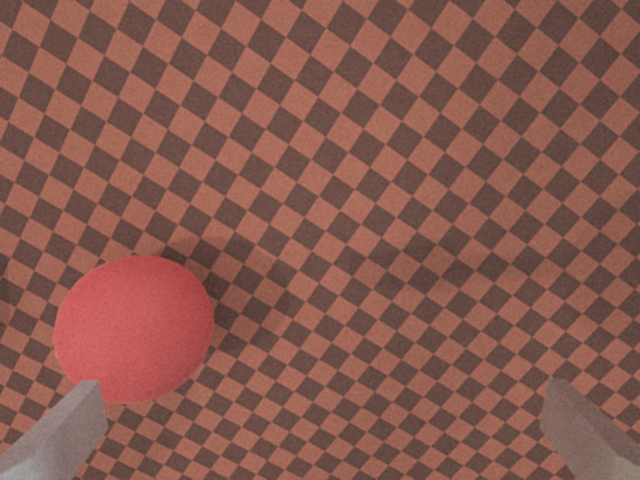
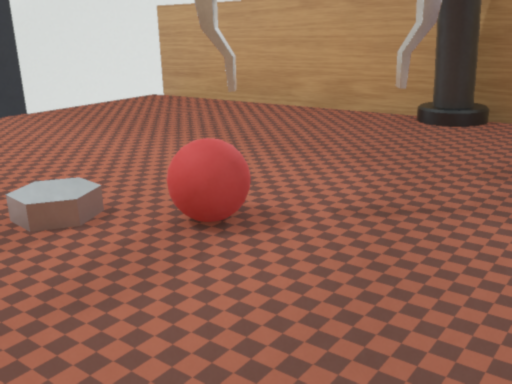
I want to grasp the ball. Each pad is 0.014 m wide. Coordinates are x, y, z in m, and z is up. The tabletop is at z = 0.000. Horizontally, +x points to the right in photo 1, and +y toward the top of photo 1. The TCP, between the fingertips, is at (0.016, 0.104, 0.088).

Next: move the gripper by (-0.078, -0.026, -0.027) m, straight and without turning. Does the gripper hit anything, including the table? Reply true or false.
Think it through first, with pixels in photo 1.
Path of the gripper's tip: (323, 404) to (87, 414)
Height above the table: 0.088 m to 0.062 m
Nothing is in the way.
Answer: false

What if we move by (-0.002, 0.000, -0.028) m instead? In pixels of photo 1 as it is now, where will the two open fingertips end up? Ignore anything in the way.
(144, 344) and (488, 343)
